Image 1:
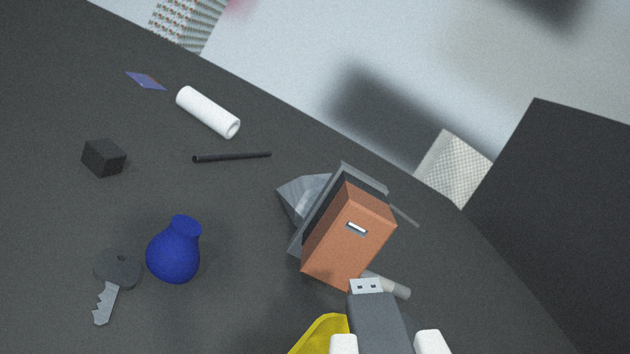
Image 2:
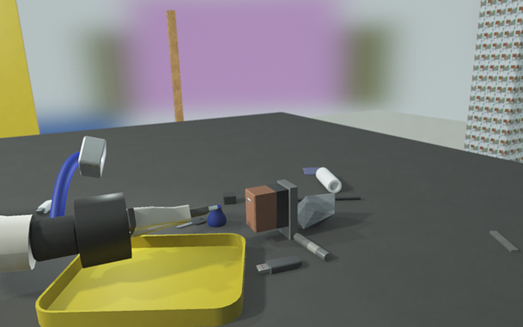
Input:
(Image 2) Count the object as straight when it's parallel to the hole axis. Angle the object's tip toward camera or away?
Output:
toward
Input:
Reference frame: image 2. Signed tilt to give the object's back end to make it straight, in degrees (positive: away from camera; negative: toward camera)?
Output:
+5°
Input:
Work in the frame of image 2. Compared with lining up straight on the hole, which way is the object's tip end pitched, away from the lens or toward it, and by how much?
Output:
Away from the lens, 5°
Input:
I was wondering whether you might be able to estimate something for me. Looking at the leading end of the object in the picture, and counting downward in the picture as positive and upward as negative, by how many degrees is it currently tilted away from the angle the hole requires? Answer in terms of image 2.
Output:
-2°
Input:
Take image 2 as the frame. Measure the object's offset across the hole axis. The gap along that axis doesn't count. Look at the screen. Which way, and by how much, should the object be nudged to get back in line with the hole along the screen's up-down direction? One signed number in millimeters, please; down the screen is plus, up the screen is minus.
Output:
-2.1 mm
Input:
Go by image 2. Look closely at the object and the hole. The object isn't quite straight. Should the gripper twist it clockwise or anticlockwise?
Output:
clockwise
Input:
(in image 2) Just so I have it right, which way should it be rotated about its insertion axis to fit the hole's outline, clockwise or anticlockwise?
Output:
Clockwise
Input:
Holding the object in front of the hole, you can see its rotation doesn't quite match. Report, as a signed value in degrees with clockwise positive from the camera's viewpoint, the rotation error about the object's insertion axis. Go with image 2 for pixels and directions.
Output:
-30 degrees
